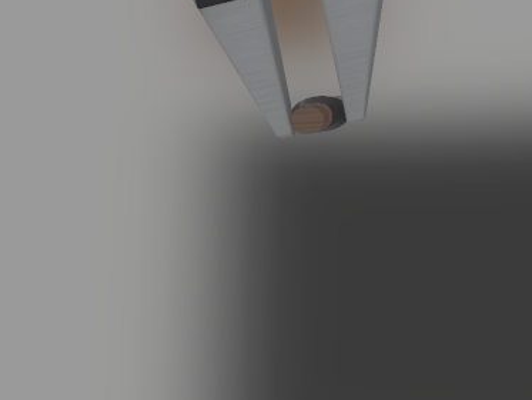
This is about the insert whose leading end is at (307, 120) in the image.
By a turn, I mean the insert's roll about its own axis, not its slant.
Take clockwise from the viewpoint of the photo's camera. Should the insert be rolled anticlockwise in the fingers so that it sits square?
Yes
